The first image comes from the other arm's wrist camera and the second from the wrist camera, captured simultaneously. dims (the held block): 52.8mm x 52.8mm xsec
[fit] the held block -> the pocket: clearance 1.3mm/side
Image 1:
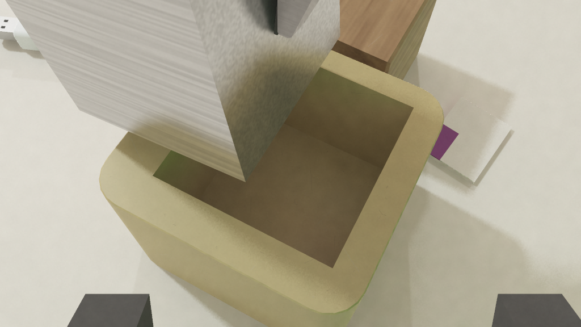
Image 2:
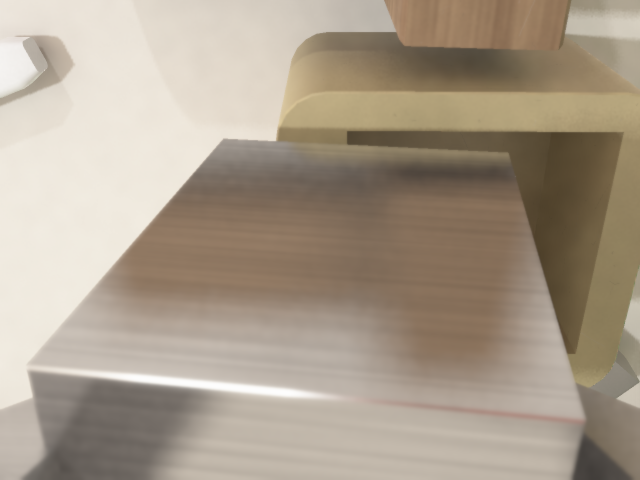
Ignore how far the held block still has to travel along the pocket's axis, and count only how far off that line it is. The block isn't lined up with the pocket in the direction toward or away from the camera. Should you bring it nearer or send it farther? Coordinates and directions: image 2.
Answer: Farther

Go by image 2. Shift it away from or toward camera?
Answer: Away

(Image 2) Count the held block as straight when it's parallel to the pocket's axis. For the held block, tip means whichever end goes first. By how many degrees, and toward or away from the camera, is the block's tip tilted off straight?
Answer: 3.7 degrees, away from the camera.

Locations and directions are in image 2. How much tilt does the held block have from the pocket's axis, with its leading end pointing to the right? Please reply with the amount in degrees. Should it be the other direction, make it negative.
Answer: 6.8

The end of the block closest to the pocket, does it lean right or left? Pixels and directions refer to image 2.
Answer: It leans right.
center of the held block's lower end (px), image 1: (212, 72)
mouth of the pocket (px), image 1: (288, 140)
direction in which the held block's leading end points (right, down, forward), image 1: [0.09, 0.53, 0.84]
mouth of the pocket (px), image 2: (470, 251)
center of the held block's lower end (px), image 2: (358, 270)
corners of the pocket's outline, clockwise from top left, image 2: (347, 130), (623, 132), (575, 354), (342, 352)
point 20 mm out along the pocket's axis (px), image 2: (489, 302)
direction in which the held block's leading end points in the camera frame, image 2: [0.15, -0.44, 0.89]
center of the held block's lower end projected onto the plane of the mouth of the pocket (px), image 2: (356, 240)
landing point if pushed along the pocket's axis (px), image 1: (217, 98)

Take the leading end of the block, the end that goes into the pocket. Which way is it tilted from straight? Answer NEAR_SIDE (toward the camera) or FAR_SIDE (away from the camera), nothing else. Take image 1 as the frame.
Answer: NEAR_SIDE

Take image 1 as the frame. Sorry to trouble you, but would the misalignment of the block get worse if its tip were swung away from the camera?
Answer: No

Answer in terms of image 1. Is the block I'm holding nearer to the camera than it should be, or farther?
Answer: It's farther than it should be.

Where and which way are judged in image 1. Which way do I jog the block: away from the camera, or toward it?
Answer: toward
